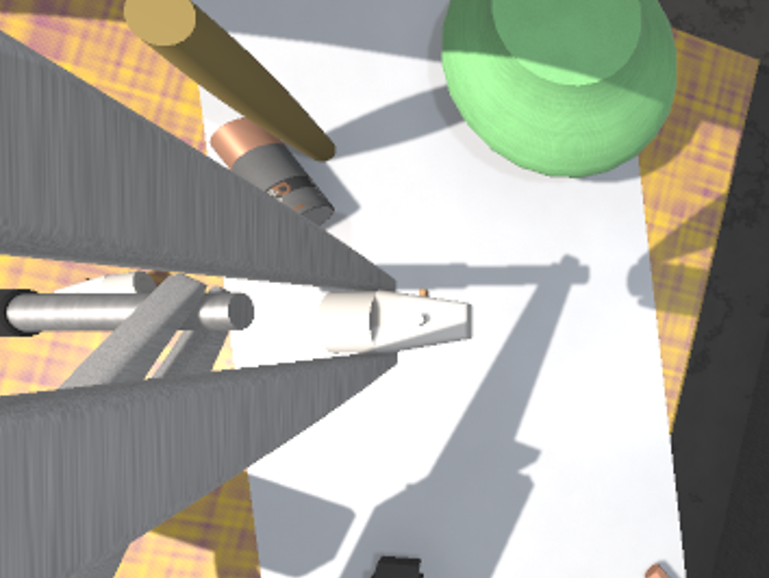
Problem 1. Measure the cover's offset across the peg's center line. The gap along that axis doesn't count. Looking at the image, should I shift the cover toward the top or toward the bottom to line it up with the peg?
Shift it toward the top of the image.
